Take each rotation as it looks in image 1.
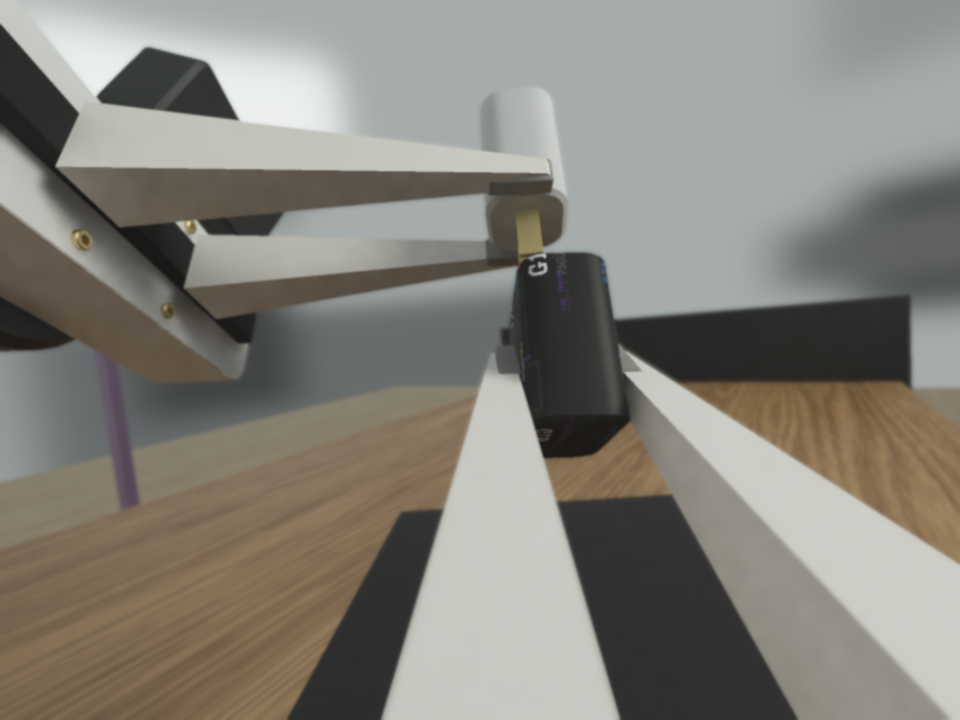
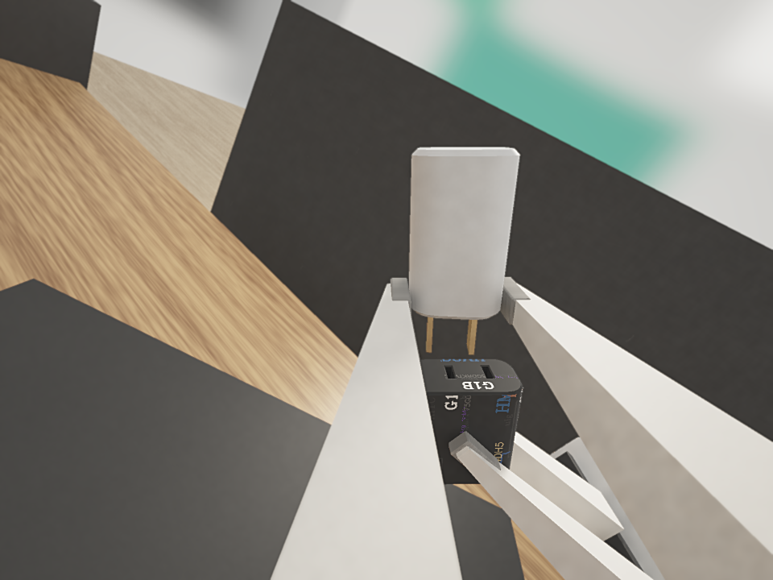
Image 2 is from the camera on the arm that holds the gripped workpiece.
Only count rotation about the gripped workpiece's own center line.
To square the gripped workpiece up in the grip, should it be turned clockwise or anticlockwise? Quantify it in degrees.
Clockwise, 7°
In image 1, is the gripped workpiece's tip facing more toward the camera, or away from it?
Toward
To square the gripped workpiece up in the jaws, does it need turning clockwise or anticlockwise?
Clockwise
